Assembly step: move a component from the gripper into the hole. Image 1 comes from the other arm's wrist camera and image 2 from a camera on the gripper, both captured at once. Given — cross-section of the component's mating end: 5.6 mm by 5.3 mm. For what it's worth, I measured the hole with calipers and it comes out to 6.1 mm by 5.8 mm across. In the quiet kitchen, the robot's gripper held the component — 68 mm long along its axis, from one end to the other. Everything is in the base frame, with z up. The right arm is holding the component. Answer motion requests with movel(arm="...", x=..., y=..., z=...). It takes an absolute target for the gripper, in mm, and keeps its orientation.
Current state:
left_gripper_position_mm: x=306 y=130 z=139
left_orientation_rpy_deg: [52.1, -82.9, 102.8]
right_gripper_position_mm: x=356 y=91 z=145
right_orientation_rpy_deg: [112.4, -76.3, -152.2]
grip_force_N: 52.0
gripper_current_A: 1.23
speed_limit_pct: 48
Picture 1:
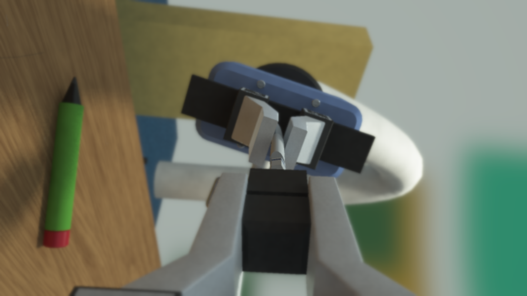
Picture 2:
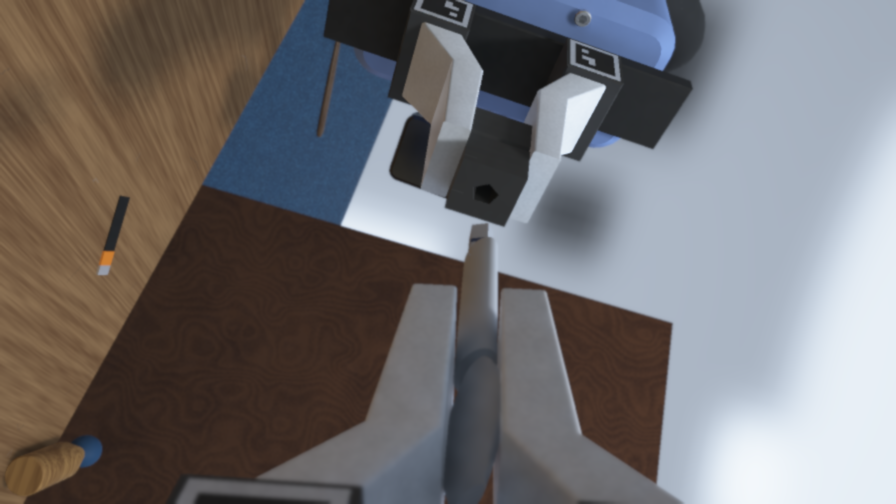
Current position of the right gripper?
x=356 y=91 z=145
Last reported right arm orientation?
[112.4, -76.3, -152.2]
